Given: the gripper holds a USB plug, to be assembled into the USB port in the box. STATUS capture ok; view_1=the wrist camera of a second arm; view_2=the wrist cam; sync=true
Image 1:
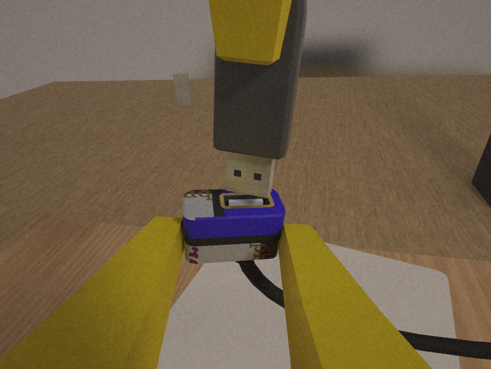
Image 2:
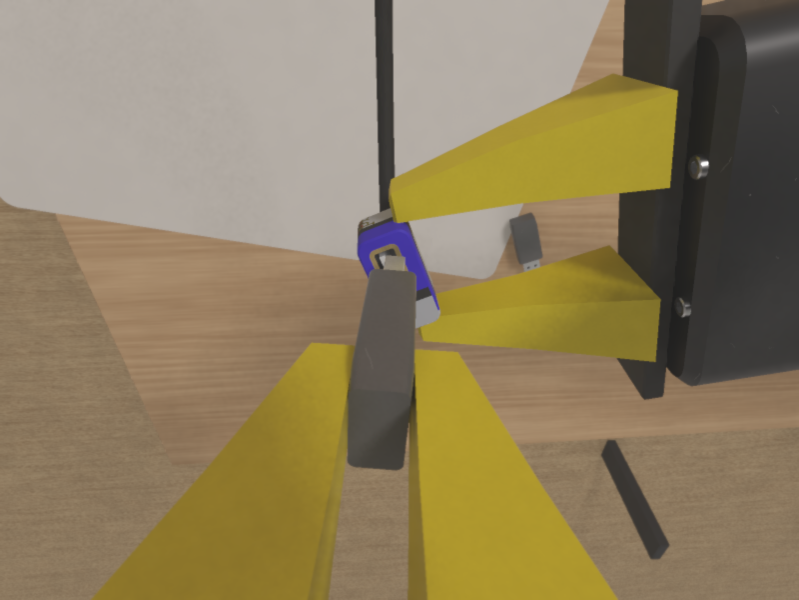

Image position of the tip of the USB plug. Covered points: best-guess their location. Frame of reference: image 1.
(248, 191)
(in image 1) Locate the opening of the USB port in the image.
(246, 200)
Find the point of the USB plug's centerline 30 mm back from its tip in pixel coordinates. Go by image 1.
(257, 73)
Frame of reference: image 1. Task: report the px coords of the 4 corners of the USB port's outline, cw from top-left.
(223, 195), (266, 194), (270, 204), (225, 206)
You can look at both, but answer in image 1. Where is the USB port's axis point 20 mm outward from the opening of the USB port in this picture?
(253, 132)
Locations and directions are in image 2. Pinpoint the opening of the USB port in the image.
(393, 273)
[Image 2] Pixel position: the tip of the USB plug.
(393, 278)
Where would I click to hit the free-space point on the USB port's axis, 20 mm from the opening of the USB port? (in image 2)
(398, 317)
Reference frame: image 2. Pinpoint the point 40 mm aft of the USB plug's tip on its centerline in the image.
(381, 396)
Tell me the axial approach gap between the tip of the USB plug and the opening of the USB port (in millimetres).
3.1 mm
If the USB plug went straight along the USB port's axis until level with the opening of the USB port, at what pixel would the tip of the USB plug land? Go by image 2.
(393, 272)
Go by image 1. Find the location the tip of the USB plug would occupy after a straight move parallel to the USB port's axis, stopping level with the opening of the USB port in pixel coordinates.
(247, 200)
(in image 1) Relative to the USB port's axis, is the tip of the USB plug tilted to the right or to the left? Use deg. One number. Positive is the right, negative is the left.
1.0
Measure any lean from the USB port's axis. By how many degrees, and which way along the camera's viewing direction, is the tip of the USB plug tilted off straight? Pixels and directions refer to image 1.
6.3° toward the camera
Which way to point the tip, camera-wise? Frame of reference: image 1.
Away from the camera.
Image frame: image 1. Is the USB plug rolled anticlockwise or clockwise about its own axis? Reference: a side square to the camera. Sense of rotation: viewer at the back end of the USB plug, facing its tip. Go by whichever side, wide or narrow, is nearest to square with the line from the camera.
Clockwise
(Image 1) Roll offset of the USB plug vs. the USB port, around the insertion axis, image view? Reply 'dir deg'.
cw 24.9
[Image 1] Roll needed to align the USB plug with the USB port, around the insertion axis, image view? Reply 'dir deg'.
ccw 24.9
